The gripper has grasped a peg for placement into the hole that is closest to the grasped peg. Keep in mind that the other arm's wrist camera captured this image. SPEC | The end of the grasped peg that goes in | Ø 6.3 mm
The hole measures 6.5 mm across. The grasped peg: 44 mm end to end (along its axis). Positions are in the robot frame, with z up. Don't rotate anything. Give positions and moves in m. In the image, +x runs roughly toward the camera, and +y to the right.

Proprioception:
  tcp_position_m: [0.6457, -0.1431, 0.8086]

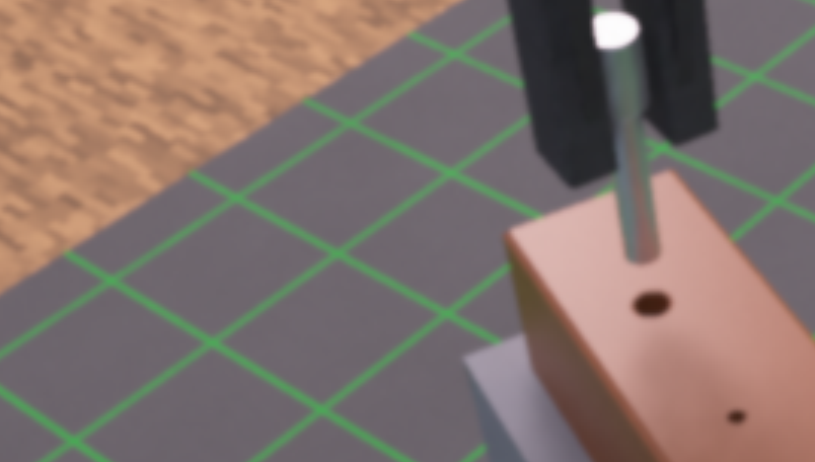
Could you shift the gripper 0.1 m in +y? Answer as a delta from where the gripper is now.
[0.0000, 0.1000, 0.0000]
